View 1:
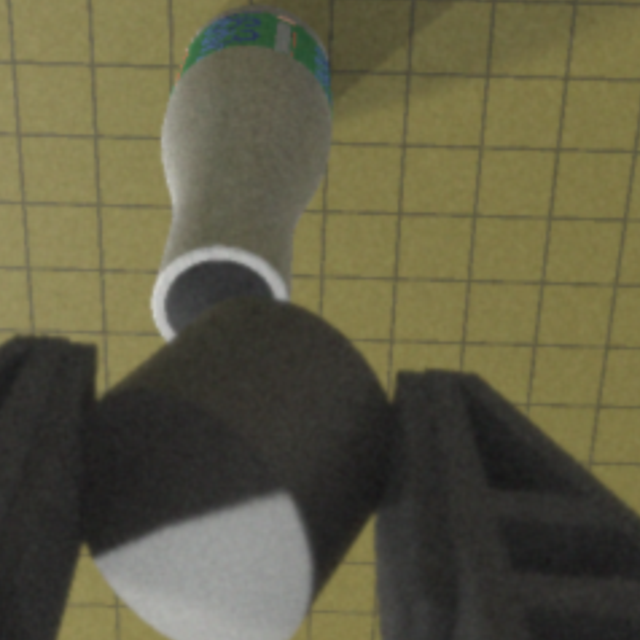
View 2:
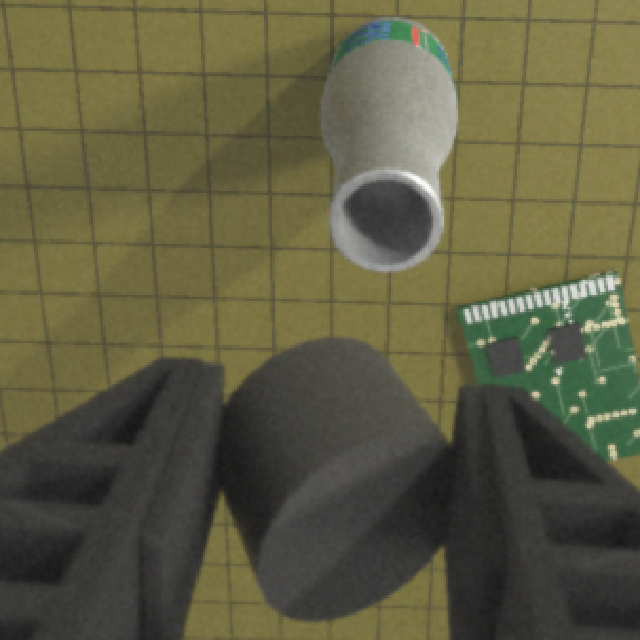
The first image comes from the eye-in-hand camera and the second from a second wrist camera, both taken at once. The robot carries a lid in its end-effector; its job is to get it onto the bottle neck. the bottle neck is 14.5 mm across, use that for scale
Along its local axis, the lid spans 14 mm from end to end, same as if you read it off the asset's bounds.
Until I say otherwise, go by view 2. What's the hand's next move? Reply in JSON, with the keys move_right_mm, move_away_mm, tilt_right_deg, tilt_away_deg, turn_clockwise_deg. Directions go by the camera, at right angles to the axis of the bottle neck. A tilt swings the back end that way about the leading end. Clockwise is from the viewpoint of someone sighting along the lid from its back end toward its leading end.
{"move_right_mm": 6.6, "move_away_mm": -9.3, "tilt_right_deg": -28, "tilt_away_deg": -1, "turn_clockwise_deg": 0}
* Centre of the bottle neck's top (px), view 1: (220, 308)
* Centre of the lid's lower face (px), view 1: (284, 411)
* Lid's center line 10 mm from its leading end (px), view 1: (213, 488)
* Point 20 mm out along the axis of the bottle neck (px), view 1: (200, 443)
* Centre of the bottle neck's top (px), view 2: (386, 223)
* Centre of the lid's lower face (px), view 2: (306, 420)
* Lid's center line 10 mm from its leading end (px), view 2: (348, 494)
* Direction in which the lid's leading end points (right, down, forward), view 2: [-0.45, -0.36, 0.82]
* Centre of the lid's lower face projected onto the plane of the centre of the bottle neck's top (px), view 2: (328, 282)
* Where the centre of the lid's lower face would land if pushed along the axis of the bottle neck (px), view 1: (292, 236)
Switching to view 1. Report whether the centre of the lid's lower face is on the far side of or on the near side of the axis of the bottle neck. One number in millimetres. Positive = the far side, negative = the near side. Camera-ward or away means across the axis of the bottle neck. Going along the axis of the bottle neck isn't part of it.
-9
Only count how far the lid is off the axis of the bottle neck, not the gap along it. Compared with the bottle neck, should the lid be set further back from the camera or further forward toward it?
Further back
